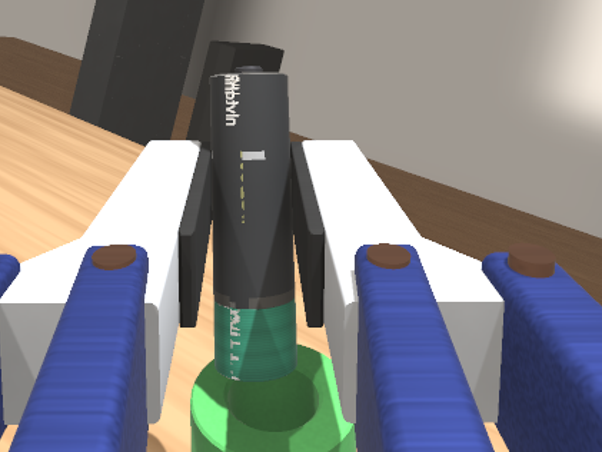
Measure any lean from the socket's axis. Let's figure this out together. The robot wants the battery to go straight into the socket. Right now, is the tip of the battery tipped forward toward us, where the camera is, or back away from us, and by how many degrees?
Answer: Forward toward us, 14.8 degrees.

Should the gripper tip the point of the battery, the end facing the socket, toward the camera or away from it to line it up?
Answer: Away from it

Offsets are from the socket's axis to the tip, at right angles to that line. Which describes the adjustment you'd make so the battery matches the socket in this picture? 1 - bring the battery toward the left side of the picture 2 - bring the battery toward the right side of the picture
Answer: 2

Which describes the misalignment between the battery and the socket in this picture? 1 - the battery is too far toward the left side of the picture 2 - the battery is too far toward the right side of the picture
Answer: 1

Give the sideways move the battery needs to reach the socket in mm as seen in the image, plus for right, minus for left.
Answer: +3.0 mm

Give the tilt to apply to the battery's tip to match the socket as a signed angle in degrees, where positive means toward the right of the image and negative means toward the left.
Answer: -1.9°

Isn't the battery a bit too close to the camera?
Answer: No

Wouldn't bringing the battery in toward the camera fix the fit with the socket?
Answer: Yes

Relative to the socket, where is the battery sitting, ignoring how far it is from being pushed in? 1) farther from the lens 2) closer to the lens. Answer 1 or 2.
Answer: 1
